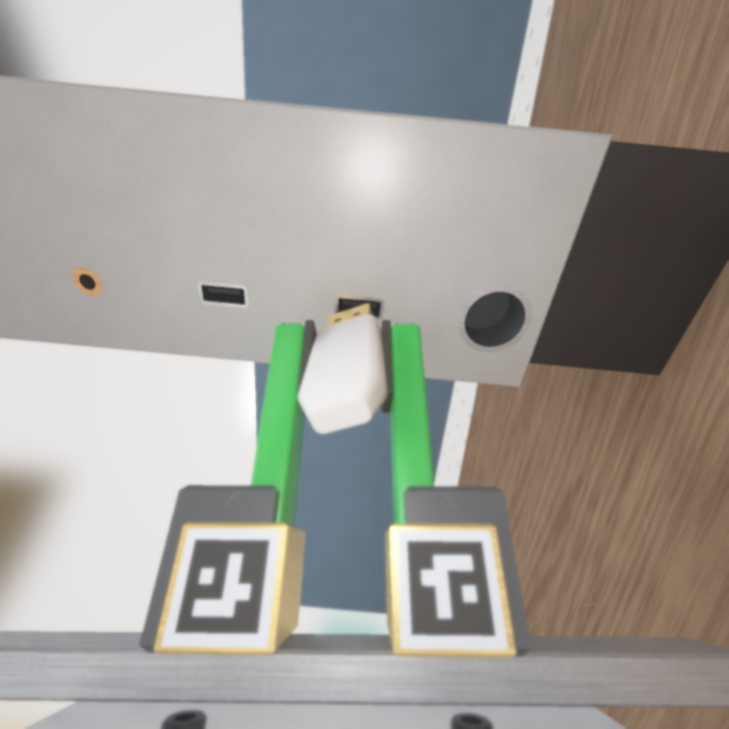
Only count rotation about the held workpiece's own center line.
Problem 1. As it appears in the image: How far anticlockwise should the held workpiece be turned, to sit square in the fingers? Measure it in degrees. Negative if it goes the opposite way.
-19
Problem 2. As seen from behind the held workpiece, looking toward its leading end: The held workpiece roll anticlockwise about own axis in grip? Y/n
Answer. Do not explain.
yes
